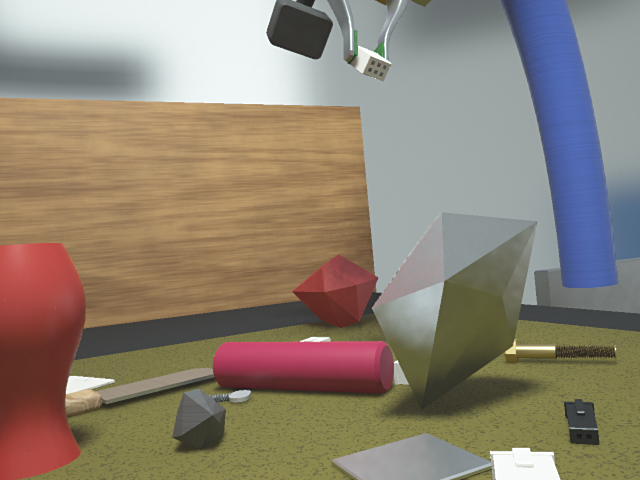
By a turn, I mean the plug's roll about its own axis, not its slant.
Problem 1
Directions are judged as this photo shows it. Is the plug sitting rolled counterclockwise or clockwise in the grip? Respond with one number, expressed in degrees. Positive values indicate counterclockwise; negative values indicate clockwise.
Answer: 0
